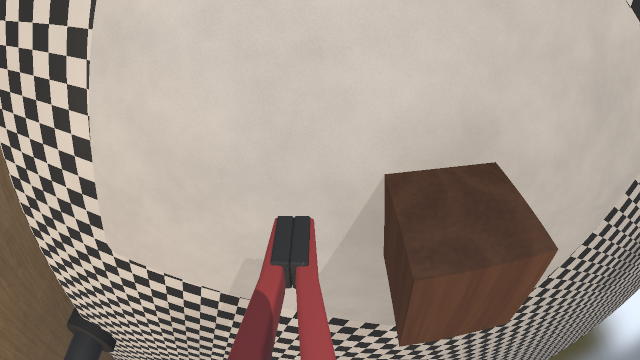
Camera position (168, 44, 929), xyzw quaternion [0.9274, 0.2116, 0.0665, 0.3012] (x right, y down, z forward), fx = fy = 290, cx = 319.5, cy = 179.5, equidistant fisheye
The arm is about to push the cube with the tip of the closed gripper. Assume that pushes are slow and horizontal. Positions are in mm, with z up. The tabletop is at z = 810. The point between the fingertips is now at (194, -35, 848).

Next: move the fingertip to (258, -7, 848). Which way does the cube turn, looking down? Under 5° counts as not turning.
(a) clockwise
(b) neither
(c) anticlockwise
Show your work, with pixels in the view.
The push goes from (295, 229) to (458, 229).
In the view, it goes mostly right.
The center of mass is at (454, 254). Projected to the push's height, it's at (457, 263).
The push's line passes above the center of mass.
Pushing right, above the center of mass, turns it clockwise.
Answer: a
